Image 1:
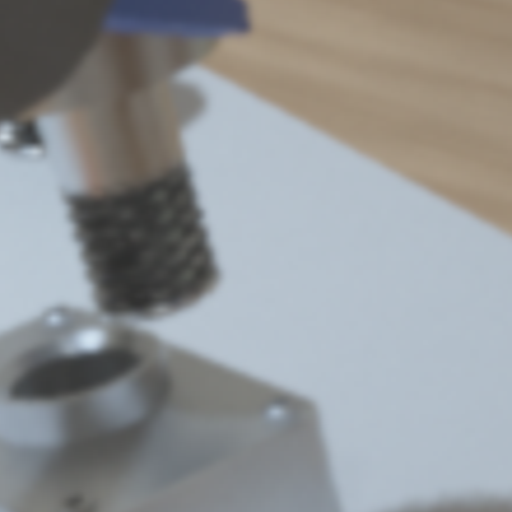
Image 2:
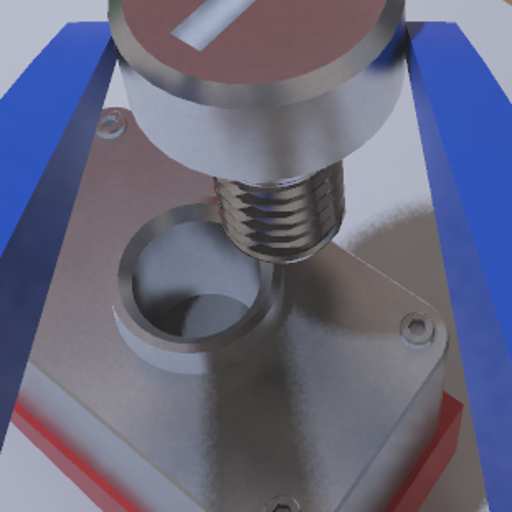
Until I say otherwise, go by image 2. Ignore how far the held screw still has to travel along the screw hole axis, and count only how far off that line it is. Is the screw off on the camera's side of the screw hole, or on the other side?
the other side
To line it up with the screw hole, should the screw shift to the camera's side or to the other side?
the camera's side
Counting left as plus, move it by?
14 mm
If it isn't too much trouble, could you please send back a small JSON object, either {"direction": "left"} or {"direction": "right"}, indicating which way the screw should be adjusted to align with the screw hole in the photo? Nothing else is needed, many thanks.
{"direction": "left"}
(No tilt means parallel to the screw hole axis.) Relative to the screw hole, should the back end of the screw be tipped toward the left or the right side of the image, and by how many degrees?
Toward the right side, 2 degrees
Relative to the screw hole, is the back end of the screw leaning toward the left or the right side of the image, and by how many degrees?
Toward the left side, 2 degrees
